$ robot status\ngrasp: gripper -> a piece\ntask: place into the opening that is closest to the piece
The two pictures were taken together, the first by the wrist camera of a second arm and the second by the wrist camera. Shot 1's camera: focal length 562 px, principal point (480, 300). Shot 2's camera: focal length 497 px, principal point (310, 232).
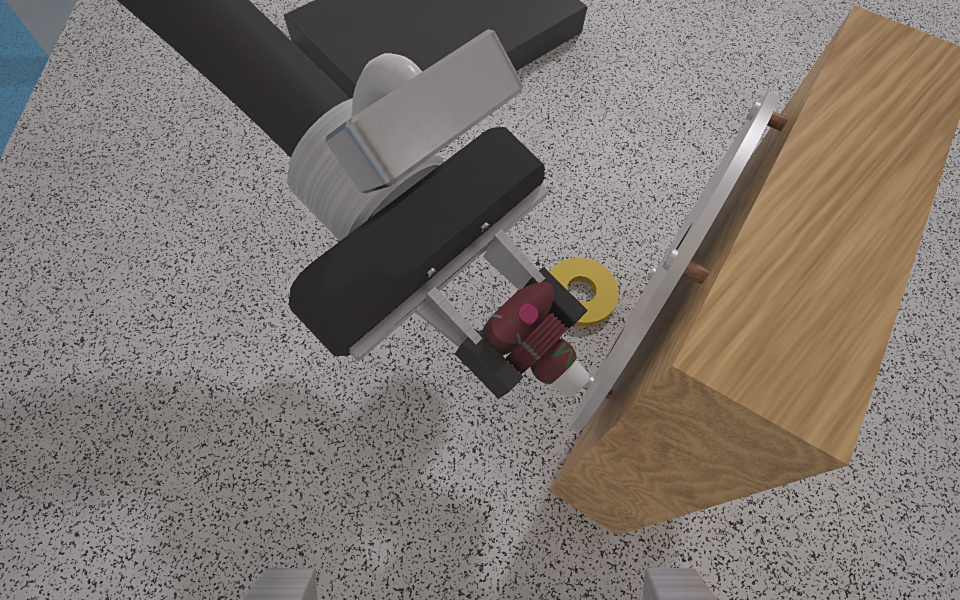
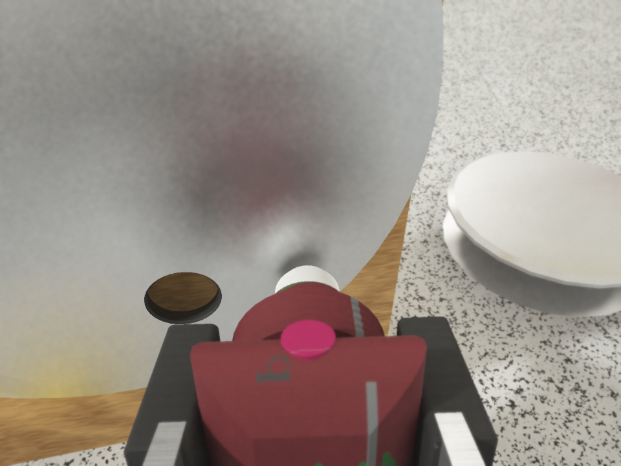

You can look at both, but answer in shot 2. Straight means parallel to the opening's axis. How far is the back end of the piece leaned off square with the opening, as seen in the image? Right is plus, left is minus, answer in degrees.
-11°
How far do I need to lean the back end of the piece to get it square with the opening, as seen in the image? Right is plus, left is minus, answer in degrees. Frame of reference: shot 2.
11°
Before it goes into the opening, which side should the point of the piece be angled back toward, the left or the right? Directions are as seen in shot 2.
It should be angled back toward the left.
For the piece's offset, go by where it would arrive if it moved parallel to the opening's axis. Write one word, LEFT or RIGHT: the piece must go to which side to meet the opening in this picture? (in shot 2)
LEFT
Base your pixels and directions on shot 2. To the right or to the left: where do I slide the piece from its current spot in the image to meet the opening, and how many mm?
To the left, 29.7 mm
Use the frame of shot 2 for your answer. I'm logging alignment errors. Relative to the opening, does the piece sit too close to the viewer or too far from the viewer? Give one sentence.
It sits too close to the viewer.
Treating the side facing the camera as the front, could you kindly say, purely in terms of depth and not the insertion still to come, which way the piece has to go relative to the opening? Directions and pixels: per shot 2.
Toward the back
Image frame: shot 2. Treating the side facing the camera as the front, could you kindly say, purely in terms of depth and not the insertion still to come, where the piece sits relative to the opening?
In front of it
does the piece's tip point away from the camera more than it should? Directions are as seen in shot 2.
yes
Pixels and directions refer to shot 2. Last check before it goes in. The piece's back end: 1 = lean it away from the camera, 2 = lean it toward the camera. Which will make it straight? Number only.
1
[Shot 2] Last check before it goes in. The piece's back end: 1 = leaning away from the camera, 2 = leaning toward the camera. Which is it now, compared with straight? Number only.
2
